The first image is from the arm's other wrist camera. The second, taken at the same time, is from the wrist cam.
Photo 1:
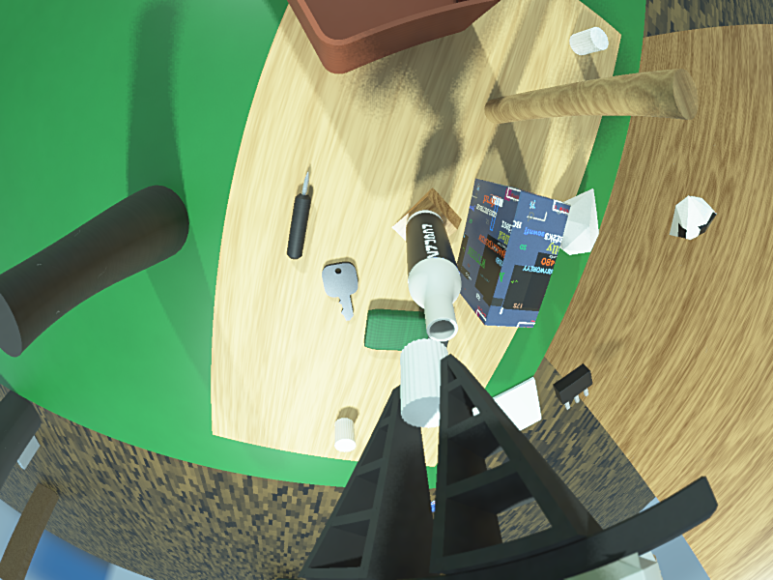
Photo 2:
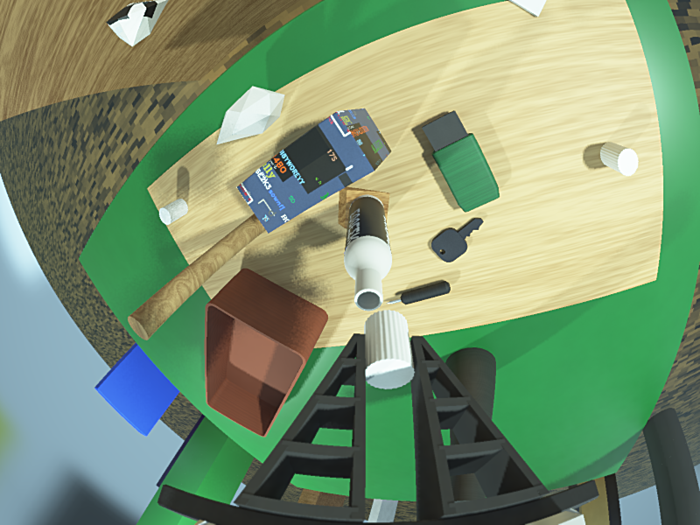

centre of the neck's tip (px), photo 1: (442, 330)
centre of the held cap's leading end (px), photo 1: (424, 356)
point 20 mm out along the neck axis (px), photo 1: (448, 371)
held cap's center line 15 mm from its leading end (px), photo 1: (427, 391)
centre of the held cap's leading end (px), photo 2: (385, 326)
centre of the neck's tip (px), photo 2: (368, 300)
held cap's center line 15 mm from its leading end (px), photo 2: (388, 356)
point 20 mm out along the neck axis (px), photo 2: (369, 337)
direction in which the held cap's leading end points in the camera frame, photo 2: [0.04, -0.52, 0.86]
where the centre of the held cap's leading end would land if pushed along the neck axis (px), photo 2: (384, 307)
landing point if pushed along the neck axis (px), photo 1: (422, 335)
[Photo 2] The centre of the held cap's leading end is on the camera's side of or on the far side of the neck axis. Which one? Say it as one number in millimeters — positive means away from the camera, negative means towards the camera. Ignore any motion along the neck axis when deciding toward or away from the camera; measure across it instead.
4.0
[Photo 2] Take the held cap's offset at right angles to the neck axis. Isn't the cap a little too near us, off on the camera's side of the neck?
No
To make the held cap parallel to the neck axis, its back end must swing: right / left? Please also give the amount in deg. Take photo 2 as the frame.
0 deg
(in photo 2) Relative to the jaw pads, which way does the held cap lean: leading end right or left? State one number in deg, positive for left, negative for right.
0
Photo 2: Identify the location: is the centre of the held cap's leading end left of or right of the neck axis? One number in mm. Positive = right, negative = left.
6.2
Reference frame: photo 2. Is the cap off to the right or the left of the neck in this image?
The right
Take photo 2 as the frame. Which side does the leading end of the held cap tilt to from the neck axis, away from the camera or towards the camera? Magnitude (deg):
1 deg away
